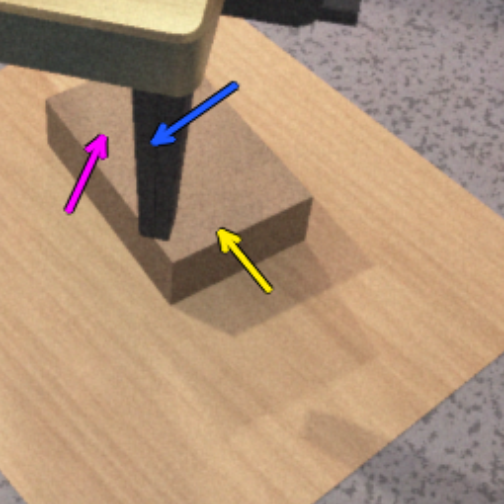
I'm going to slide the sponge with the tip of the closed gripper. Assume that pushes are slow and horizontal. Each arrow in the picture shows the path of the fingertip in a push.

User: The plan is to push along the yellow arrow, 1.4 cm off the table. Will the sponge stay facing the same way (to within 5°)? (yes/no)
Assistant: yes
